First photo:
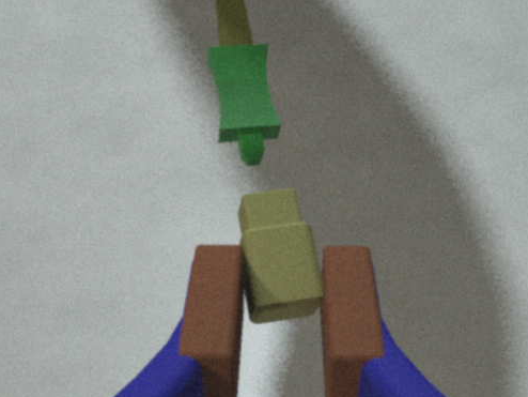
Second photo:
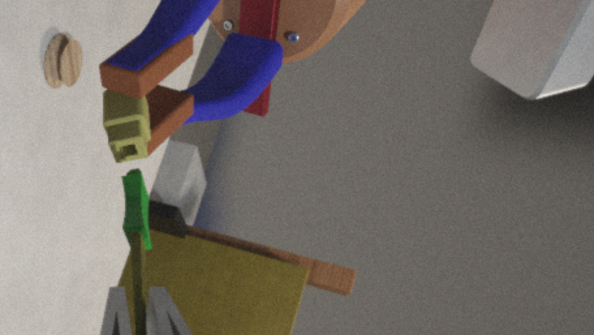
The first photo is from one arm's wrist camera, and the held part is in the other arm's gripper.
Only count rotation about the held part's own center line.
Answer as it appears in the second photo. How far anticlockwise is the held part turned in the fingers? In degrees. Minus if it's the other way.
18.9

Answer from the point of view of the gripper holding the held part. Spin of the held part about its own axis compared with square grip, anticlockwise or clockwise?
Anticlockwise
